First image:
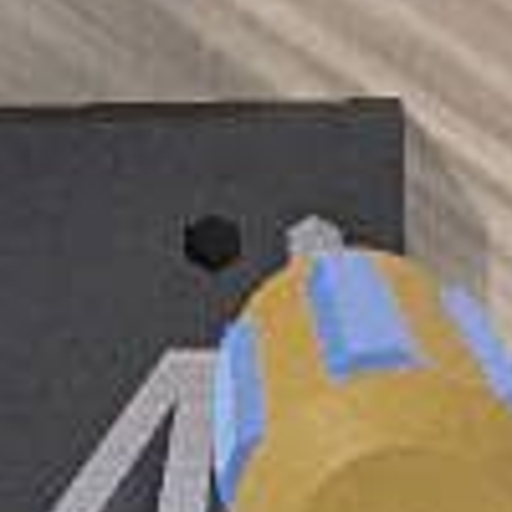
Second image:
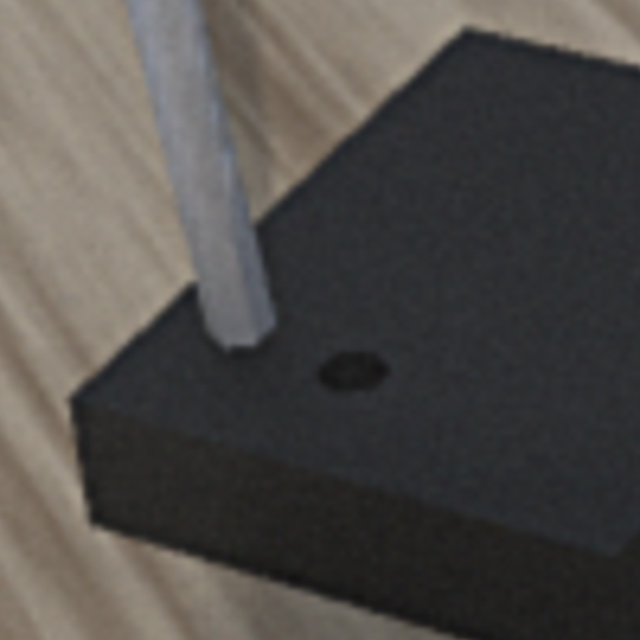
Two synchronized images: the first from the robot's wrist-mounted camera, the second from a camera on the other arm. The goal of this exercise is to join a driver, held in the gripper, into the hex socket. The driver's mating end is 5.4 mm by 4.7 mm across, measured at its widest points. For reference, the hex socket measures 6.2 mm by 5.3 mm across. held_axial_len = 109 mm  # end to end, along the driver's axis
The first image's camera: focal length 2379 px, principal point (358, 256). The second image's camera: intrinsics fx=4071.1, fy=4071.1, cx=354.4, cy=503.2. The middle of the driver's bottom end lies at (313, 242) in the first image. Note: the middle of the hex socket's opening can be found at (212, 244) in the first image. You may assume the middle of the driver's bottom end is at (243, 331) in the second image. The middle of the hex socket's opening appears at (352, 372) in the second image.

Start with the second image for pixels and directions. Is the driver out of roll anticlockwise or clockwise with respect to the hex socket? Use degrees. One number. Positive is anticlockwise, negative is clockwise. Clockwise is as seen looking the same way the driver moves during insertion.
-1
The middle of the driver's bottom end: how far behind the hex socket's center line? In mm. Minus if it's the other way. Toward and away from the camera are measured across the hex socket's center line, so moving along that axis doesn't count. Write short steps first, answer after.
The second image: tip at (243, 331), hex socket at (352, 372)
The first image: tip at (313, 242), hex socket at (212, 244)
Let g be the gap along the axis, d the offset away from the second image's camera, and s the offset to the right in the second image
s ≈ -8.0 mm
In the second image it looks 4.1 mm out along the axis: 0.82 g + 0.57 d + 0.01 s = 4.1
In the first image it looks 9.1 mm across the axis (right is positive): 0.82 d - 0.57 s = 9.1
Solving: g = 1.2 mm, d = 5.5 mm
So: 5.5
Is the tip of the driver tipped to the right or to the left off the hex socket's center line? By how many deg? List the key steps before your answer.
Tip at (243, 331)
20 mm back along its center line: (191, 117)
If it were straight, that would be at (214, 112)
The difference has a component of 23.5 px to the left
At about 13.3 px/mm, that's 23.5 / 13.3 = 1.8 mm
Its tail end leans asin(1.8 / 20) = 5° that way, so its tip points to the right
So: 5° right
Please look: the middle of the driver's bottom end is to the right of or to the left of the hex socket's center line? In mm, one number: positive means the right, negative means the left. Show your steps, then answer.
Tip at (243, 331), hex socket at (352, 372)
Gap along the axis ≈ 1.2 mm
Pushed straight in, it lands at (244, 344)
Its miss has a component of 103.1 px to the left
Scale that way ≈ 12.85 px/mm
Offset = 103.1 / 12.85 = 8.0 mm
So: -8.0
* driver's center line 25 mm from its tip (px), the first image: (326, 285)
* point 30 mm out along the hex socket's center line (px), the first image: (189, 317)
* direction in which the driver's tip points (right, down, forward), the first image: [-0.06, -0.15, 0.99]
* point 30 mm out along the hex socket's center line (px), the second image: (313, 35)
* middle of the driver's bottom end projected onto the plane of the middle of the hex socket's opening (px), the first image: (314, 239)
